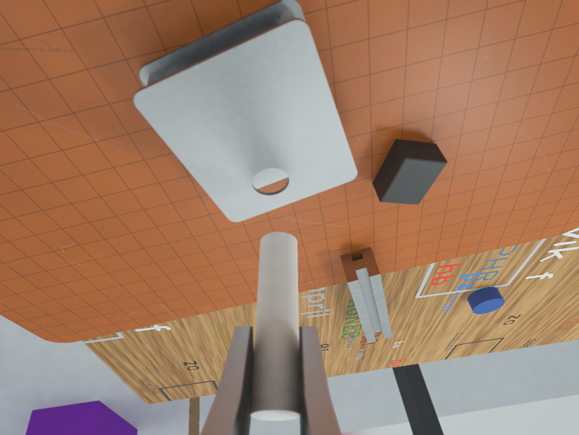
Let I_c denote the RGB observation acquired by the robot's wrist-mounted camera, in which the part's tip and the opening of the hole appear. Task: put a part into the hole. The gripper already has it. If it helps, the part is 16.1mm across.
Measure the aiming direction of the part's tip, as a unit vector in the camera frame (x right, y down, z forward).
[0.00, -0.79, 0.62]
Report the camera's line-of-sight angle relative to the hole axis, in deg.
44°
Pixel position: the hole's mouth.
(270,182)
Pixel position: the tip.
(278,242)
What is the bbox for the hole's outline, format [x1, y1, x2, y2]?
[252, 168, 289, 195]
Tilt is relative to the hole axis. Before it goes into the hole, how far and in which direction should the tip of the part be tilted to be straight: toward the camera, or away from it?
2° away from the camera
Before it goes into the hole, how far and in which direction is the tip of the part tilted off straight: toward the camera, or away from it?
2° toward the camera
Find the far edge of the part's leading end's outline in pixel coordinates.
(280,252)
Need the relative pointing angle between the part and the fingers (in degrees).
26°
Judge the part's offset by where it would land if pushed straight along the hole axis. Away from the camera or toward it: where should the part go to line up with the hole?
Toward it
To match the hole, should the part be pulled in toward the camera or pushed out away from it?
Pulled in
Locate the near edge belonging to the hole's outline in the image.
(268,168)
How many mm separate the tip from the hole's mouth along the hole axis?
24 mm
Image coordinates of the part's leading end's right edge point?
(297,241)
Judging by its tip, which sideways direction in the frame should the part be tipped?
Left
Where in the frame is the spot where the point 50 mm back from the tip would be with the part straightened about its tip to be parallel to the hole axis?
(296,355)
